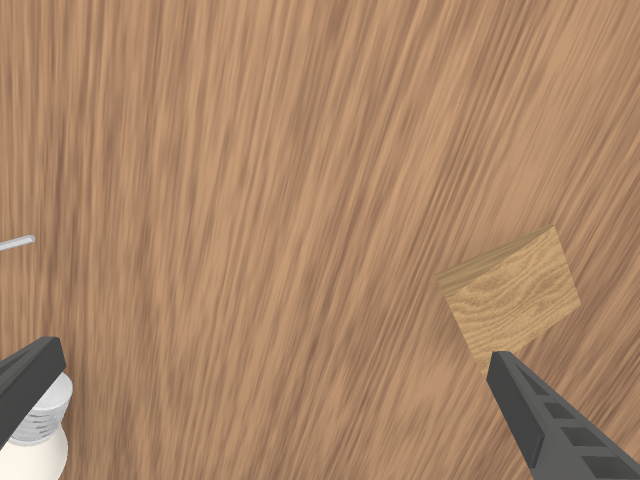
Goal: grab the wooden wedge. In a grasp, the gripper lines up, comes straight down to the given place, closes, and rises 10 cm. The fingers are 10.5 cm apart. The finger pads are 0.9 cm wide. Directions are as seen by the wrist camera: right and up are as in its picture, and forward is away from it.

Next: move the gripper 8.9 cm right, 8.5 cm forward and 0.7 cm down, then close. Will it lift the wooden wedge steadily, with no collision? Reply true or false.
false
